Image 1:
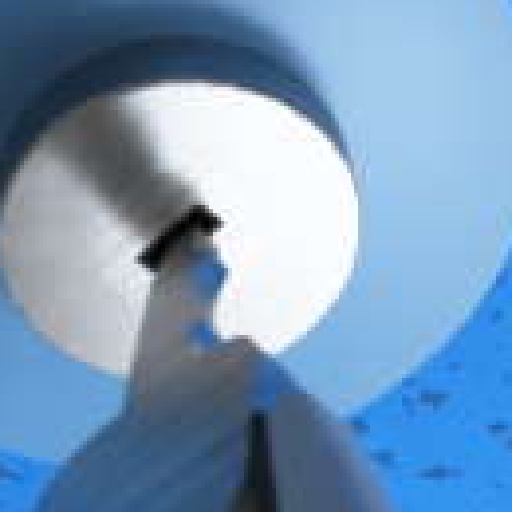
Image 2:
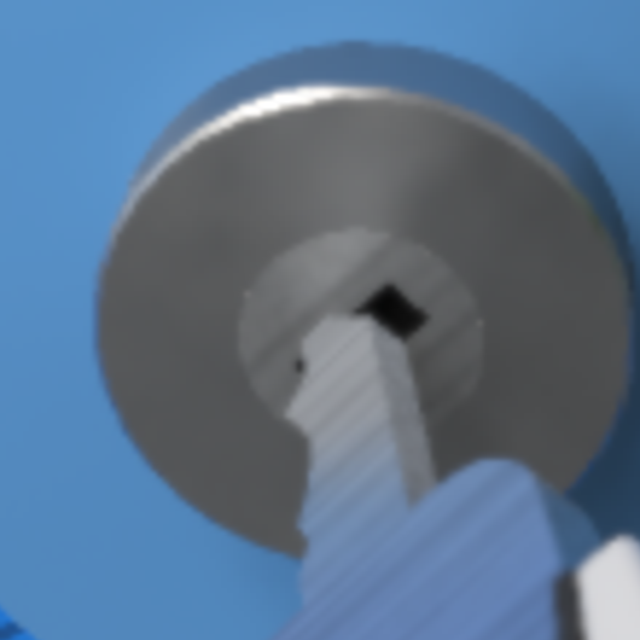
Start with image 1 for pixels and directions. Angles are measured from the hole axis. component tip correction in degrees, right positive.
-11

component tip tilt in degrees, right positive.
11

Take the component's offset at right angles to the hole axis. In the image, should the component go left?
Yes

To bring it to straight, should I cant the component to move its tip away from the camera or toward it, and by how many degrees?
Tip toward the camera, 5°
